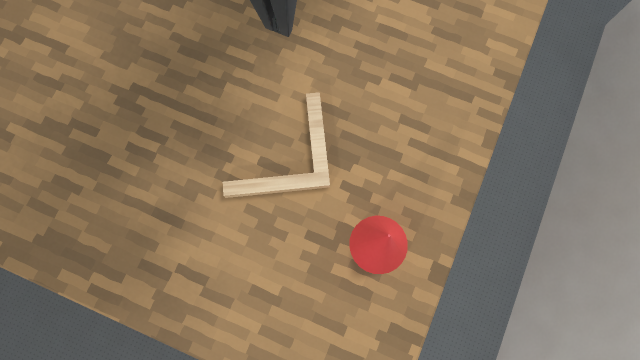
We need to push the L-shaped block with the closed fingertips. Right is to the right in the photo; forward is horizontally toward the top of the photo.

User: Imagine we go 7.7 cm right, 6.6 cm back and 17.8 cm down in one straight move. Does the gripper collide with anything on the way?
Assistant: No
